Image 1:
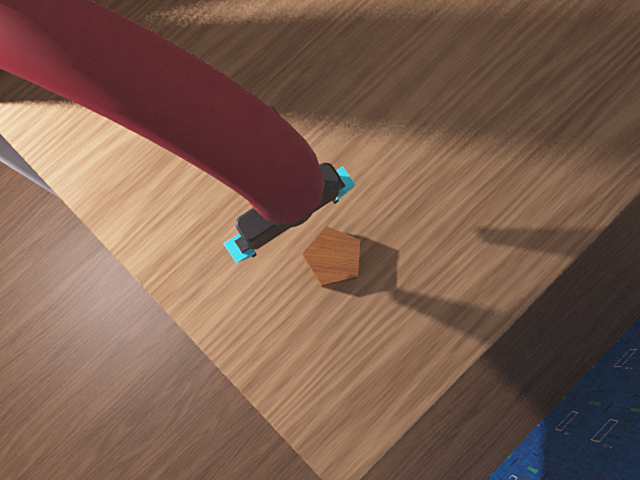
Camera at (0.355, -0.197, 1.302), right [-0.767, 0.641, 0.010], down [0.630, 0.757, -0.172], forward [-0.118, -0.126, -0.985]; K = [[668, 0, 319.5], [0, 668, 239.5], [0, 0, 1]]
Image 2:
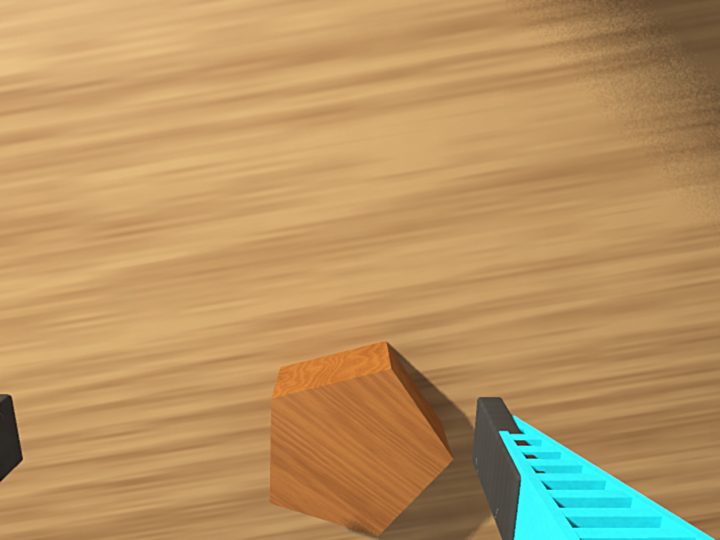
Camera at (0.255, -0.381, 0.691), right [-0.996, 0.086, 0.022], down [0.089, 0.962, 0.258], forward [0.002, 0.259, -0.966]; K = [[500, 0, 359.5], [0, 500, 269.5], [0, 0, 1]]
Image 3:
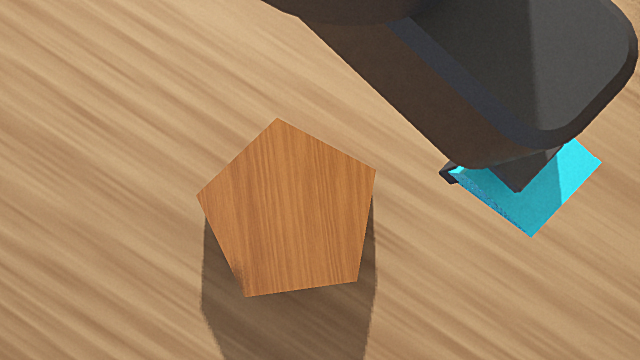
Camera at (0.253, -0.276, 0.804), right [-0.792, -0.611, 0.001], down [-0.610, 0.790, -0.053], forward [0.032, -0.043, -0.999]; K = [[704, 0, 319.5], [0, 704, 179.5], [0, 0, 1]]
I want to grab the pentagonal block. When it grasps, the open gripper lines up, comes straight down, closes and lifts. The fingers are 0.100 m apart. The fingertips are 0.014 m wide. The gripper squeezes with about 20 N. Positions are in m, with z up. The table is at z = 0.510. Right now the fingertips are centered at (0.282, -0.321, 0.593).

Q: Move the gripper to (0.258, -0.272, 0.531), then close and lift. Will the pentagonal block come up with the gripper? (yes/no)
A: yes
